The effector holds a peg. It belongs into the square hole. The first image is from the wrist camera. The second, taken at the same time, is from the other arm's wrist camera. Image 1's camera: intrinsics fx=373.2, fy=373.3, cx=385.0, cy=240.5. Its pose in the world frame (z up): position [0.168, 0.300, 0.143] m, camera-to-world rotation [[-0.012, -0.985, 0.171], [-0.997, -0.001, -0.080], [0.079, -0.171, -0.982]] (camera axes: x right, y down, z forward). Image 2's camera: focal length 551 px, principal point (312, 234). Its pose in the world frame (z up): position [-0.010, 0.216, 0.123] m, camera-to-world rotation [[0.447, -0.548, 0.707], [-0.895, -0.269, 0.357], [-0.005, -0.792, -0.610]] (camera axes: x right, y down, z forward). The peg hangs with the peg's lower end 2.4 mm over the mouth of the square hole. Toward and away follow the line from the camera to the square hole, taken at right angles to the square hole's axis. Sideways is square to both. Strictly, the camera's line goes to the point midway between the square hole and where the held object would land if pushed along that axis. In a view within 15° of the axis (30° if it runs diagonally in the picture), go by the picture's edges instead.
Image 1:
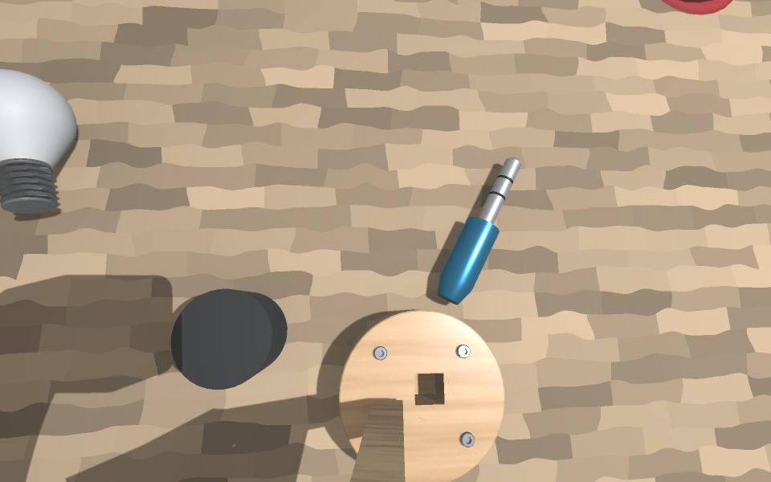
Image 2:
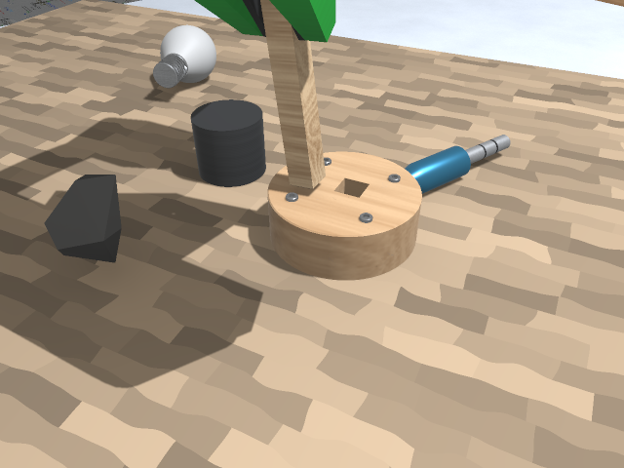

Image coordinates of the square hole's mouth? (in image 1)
(429, 388)
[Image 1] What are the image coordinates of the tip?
(387, 415)
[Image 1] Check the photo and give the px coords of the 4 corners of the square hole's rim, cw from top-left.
(414, 373), (443, 372), (444, 404), (415, 405)
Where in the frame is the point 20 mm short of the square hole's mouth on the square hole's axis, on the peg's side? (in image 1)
(444, 405)
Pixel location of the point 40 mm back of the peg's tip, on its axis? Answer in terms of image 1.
(380, 474)
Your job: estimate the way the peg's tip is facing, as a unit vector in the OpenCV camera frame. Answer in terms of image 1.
[0.04, 0.16, 0.99]
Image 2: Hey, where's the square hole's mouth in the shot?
(351, 187)
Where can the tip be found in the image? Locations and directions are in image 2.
(308, 181)
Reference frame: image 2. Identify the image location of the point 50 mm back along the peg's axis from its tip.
(287, 34)
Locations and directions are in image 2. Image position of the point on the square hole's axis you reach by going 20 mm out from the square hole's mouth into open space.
(354, 136)
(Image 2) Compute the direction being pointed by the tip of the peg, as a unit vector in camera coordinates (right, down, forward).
[0.11, 0.81, 0.57]
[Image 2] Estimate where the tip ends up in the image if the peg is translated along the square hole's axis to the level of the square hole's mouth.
(308, 187)
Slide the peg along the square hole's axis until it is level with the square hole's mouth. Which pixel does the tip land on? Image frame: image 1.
(386, 412)
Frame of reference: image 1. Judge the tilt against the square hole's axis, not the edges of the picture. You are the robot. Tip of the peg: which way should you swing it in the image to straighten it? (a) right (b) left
b
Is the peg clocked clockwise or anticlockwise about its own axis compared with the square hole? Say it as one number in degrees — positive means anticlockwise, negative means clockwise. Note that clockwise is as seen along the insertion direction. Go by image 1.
-2.2
